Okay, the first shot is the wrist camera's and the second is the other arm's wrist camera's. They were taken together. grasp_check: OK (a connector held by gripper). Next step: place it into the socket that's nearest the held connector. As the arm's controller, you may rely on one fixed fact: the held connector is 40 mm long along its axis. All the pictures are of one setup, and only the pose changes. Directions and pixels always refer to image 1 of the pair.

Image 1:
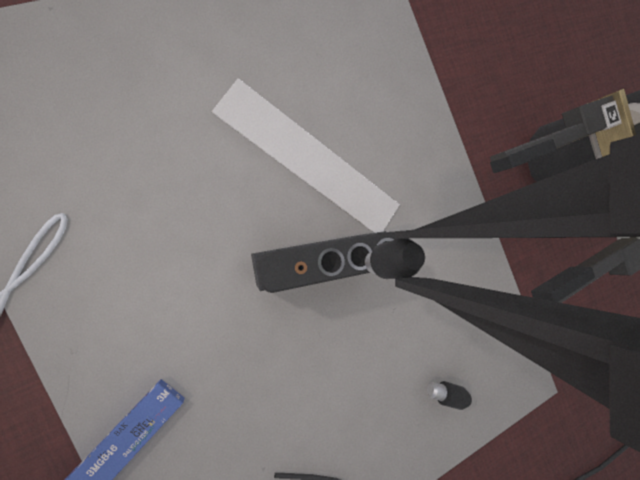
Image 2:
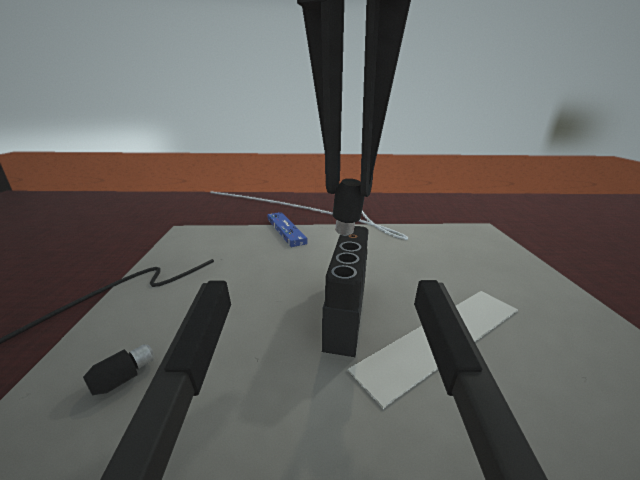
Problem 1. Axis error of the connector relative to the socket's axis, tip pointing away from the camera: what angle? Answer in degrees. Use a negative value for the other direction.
-5
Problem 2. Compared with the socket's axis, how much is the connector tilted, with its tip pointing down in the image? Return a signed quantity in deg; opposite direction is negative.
7
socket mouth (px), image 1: (360, 256)

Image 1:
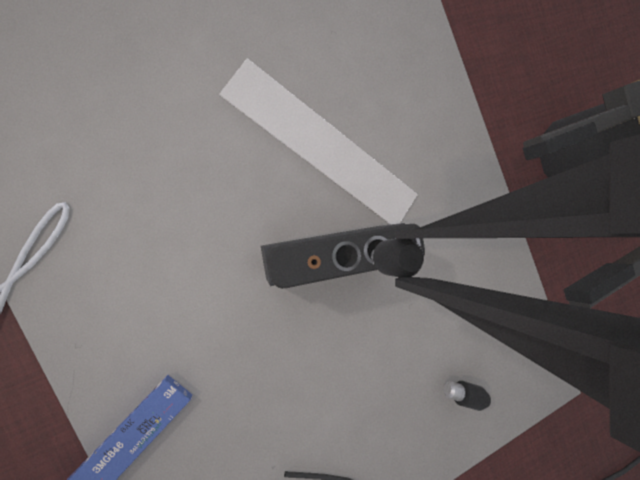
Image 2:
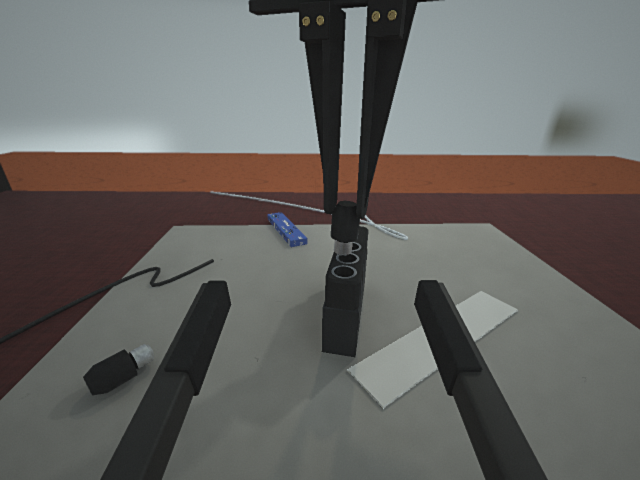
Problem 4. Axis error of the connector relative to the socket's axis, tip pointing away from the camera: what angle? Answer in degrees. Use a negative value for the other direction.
2
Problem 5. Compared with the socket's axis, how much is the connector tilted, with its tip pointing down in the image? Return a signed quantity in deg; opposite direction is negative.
2
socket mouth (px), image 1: (377, 250)

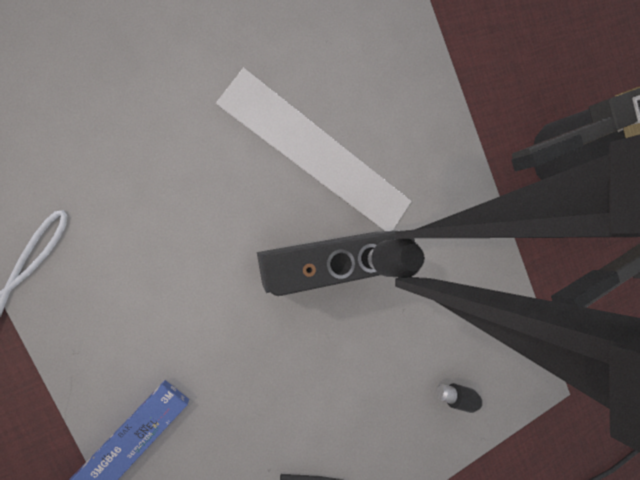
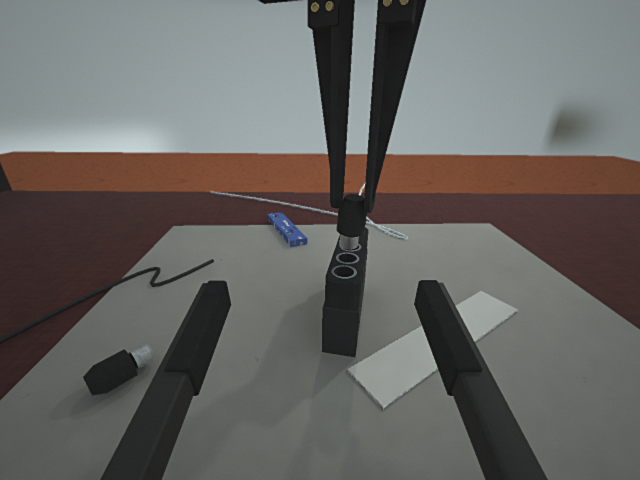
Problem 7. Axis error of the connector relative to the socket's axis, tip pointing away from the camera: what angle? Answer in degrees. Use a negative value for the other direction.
-1
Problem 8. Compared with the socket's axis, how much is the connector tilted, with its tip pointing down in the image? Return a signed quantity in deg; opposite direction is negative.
4
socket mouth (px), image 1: (371, 258)

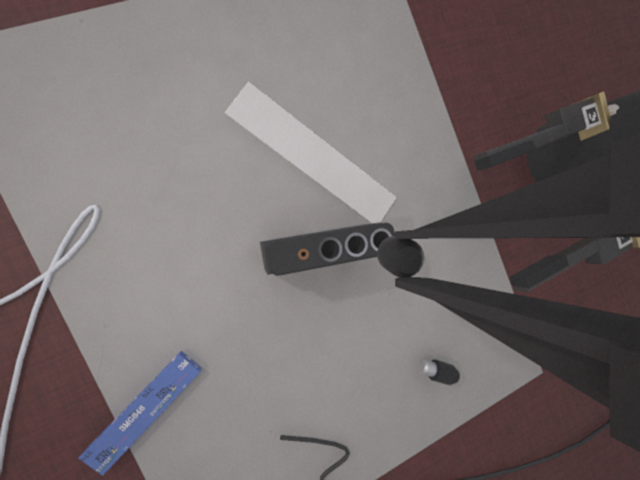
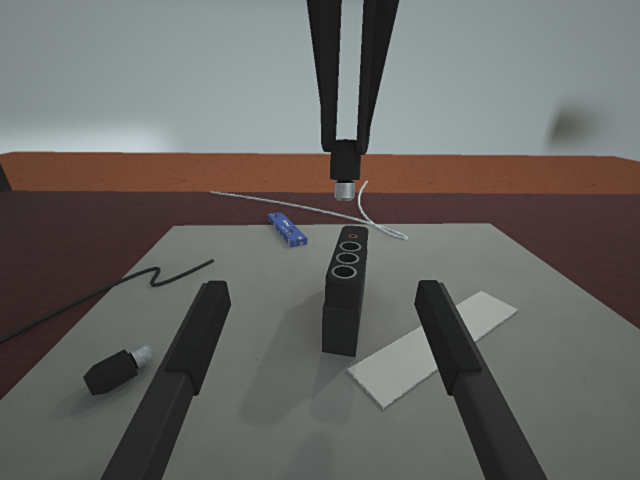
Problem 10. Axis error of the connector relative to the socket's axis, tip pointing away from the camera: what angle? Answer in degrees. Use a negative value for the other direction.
11
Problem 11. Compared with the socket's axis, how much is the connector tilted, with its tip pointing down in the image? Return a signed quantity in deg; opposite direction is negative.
-5
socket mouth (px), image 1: (356, 244)

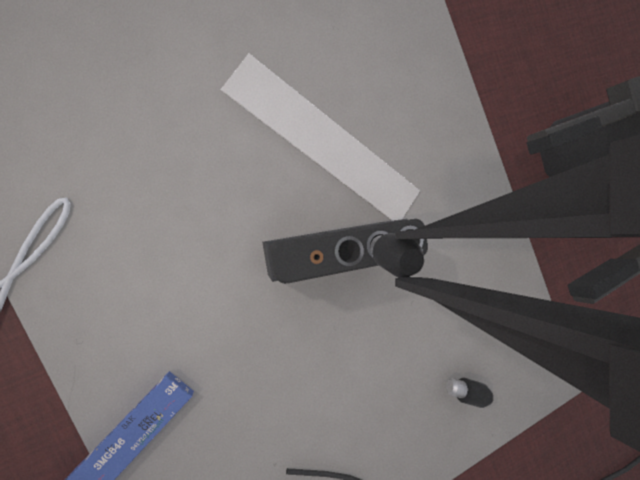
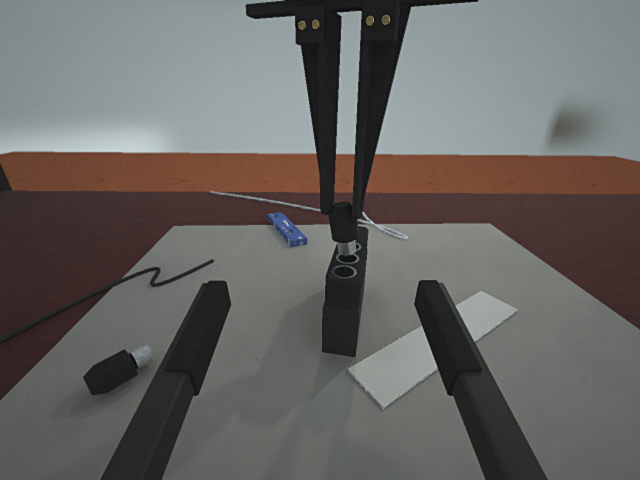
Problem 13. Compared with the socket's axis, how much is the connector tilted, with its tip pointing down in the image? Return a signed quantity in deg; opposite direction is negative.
-10
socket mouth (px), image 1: (380, 245)
